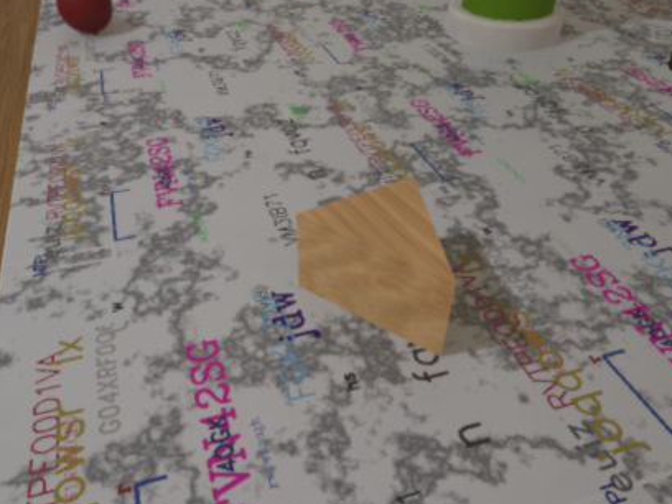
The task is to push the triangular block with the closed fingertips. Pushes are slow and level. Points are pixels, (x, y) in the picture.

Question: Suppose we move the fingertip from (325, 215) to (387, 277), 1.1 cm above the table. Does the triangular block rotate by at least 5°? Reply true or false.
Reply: false
